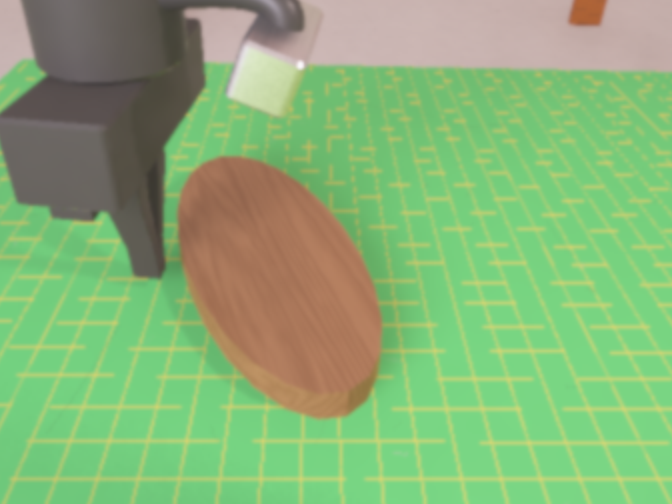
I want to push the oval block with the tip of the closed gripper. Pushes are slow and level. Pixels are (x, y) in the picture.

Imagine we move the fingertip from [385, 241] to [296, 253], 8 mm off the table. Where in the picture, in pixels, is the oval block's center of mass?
[268, 257]

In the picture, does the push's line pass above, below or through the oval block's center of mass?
Through it

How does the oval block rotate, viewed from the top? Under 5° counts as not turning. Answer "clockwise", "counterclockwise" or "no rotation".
no rotation
